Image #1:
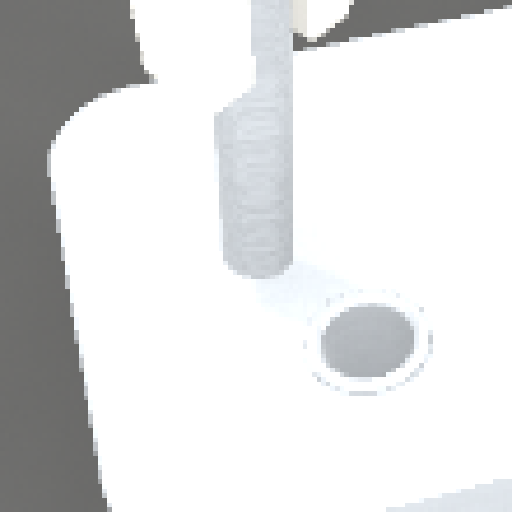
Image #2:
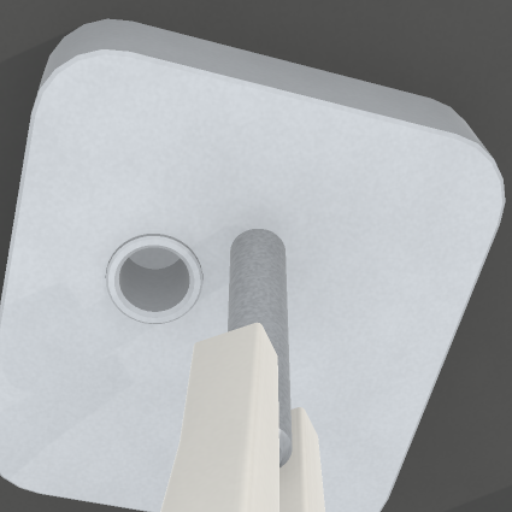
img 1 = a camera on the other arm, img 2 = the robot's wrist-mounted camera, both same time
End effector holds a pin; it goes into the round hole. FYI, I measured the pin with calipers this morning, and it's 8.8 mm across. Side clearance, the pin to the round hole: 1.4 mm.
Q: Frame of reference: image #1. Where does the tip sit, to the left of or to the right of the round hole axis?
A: Left
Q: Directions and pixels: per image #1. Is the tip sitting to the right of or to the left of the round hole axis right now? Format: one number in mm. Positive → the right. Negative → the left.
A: -10.3
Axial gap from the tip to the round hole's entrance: 2.0 mm
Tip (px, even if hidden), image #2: (257, 248)
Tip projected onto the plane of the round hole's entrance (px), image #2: (257, 243)
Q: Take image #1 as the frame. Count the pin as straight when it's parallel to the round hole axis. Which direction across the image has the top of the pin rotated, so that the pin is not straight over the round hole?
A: Right
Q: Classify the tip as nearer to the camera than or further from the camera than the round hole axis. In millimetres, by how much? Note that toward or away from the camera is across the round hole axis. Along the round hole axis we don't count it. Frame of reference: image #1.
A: Further, 14.6 mm
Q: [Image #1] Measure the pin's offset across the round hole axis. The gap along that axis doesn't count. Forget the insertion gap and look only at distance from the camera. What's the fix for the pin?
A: Move it toward the camera.
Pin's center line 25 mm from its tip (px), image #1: (253, 115)
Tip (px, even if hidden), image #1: (258, 257)
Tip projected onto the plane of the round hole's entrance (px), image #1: (261, 267)
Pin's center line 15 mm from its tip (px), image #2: (257, 302)
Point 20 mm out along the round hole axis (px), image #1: (342, 230)
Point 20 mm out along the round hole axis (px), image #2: (154, 340)
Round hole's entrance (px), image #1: (367, 337)
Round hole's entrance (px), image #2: (154, 282)
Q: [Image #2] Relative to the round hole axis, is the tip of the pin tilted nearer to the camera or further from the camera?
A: Nearer
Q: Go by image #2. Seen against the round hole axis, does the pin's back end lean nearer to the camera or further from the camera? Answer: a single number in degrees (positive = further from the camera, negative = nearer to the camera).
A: 8
